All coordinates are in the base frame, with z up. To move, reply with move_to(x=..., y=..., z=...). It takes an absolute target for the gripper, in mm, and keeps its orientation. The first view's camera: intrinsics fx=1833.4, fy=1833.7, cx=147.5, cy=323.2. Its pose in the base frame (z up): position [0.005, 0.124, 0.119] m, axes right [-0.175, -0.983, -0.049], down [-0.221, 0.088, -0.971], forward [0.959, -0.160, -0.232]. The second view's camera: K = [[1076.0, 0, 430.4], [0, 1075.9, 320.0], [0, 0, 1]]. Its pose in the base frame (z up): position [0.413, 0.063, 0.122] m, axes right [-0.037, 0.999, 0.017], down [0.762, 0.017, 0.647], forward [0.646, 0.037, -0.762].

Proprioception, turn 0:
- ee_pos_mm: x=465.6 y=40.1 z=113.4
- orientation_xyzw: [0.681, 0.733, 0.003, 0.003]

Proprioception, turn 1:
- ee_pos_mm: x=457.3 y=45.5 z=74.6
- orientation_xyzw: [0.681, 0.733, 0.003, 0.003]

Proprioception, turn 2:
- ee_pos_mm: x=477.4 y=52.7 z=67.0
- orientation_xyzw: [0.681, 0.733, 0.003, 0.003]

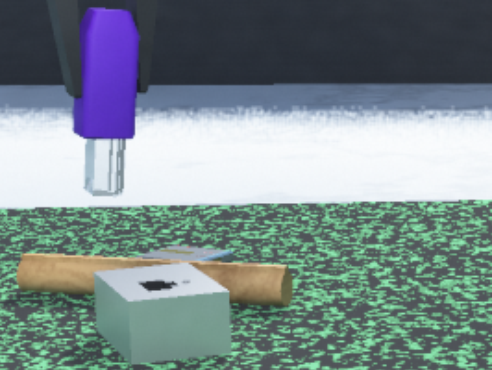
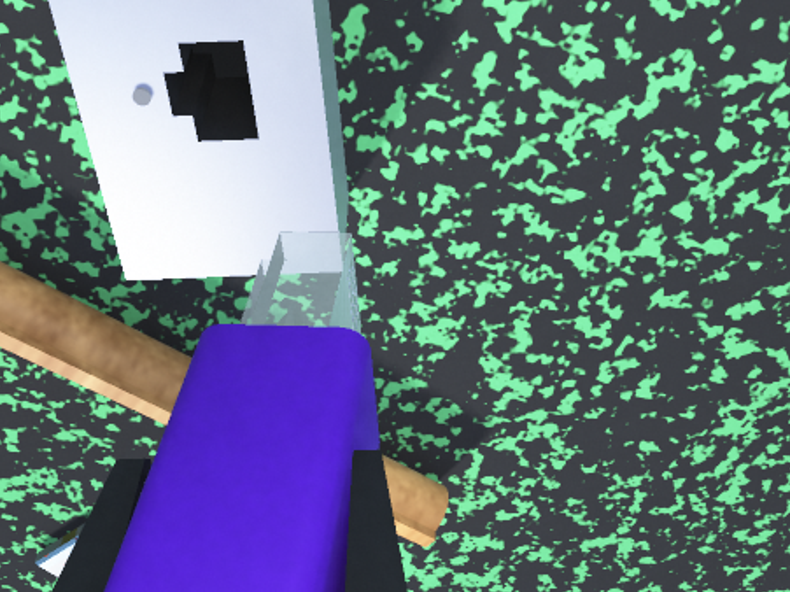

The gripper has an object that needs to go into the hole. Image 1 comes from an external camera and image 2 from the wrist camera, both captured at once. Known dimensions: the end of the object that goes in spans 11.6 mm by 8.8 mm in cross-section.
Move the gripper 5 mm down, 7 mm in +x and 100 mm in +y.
move_to(x=484.4, y=152.7, z=62.0)
